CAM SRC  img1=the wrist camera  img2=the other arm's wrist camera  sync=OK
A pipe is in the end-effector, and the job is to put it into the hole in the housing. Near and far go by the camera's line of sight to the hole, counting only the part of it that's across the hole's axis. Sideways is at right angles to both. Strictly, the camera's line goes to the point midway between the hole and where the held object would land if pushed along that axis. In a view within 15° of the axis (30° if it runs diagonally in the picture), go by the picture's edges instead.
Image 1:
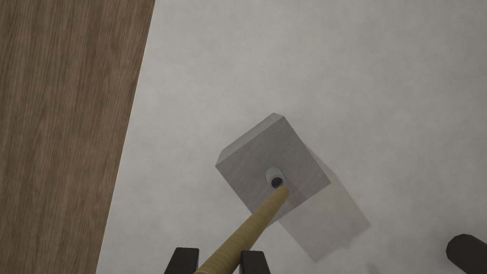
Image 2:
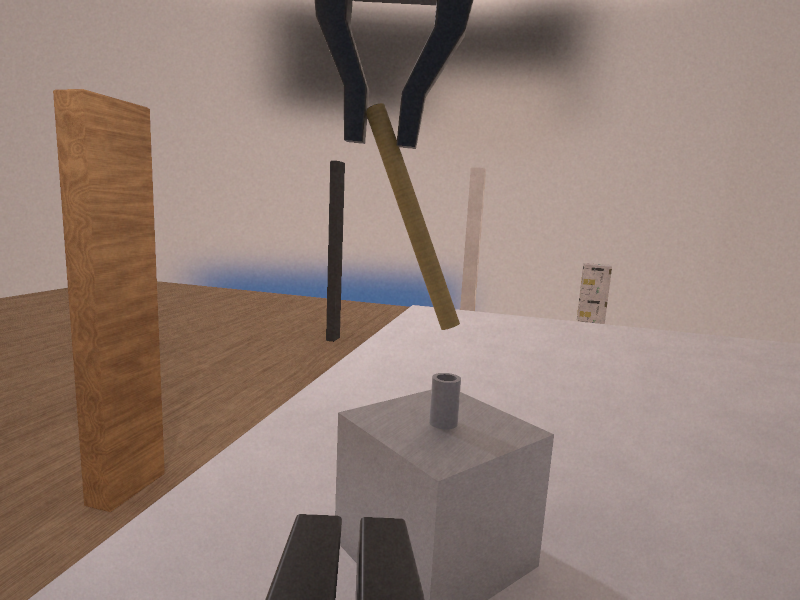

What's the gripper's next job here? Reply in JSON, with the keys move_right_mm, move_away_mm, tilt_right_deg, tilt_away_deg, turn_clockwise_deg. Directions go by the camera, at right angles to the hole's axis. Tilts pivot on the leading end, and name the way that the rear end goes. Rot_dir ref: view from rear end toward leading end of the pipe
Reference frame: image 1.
{"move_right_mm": -1.0, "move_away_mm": 1.4, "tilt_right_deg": 18, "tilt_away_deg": 14, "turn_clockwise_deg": 0}
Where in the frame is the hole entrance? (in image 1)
(277, 183)
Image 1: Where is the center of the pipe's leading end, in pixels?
(283, 192)
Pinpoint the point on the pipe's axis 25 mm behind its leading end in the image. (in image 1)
(274, 202)
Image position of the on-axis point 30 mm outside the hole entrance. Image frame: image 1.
(283, 196)
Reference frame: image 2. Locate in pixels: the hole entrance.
(446, 377)
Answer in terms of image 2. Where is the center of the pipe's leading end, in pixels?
(450, 326)
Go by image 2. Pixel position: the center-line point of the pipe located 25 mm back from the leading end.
(434, 279)
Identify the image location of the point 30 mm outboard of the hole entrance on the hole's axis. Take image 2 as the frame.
(450, 320)
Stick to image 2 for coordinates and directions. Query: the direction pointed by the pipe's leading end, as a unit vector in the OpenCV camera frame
[0.33, 0.94, 0.11]
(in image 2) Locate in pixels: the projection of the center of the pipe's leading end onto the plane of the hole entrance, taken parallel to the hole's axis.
(447, 376)
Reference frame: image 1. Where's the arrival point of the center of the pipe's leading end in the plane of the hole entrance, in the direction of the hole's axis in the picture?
(277, 181)
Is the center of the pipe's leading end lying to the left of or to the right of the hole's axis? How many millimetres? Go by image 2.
0 mm
